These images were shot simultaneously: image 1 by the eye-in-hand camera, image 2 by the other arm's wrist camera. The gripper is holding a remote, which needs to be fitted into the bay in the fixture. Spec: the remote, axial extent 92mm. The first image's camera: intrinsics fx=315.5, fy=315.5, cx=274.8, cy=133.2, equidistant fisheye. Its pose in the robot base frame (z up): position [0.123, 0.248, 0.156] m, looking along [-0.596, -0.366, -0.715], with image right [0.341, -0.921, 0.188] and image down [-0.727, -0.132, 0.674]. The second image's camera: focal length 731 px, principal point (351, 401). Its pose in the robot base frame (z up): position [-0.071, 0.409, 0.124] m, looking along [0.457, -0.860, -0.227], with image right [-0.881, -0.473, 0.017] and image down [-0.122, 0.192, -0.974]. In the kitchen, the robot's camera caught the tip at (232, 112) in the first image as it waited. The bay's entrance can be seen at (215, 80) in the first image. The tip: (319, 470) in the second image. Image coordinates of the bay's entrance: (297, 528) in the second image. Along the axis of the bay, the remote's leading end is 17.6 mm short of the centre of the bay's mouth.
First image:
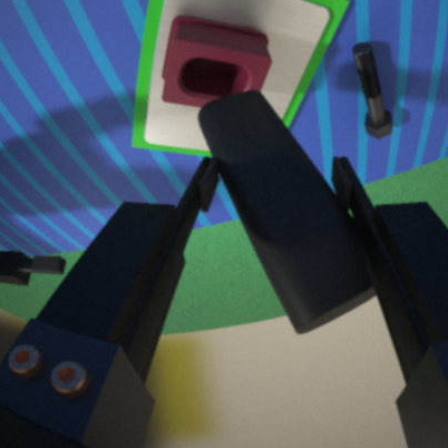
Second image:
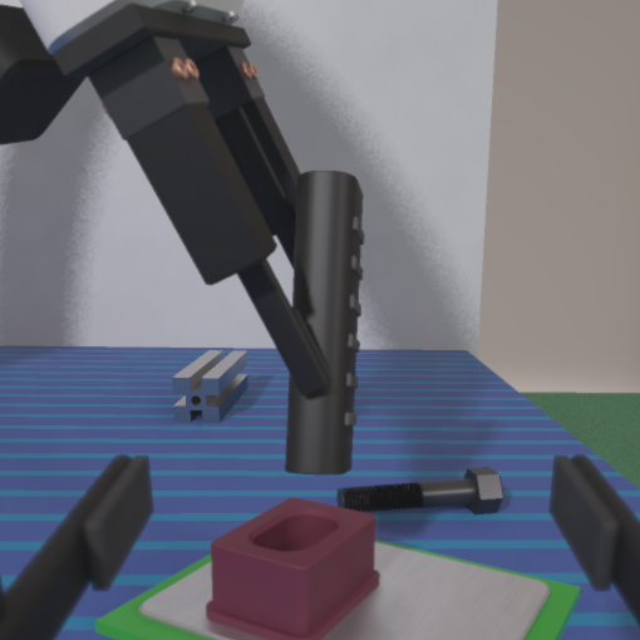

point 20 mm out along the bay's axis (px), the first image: (217, 106)
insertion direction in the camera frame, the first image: [-0.19, -0.67, 0.71]
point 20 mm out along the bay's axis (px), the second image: (297, 468)
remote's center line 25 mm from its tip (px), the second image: (322, 392)
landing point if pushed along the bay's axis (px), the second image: (318, 522)
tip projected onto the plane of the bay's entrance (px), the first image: (229, 89)
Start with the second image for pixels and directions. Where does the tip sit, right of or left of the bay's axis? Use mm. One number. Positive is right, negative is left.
7.0
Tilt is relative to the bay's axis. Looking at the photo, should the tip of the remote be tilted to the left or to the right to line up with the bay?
To the right.
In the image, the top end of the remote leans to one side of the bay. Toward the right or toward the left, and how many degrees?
Toward the right, 2°
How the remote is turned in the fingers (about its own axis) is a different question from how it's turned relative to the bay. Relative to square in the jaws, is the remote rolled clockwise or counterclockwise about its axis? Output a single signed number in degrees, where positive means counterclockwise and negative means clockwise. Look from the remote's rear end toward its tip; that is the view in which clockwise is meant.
0
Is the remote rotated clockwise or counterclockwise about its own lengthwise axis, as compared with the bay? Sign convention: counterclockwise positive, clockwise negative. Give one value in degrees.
21
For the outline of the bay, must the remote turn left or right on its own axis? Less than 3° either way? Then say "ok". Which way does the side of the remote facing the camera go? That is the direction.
left
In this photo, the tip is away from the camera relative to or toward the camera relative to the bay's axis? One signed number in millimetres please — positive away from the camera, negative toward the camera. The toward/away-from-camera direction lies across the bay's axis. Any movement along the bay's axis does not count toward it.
4.9
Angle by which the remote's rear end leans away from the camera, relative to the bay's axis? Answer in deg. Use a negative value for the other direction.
14
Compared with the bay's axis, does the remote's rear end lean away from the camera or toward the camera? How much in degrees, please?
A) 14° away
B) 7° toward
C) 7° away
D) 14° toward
A
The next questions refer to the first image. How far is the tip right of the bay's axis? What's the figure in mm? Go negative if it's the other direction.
6.2
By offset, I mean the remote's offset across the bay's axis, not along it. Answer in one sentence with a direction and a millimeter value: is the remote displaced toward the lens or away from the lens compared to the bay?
It is displaced 5.8 mm away from the lens.
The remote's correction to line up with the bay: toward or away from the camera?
Toward
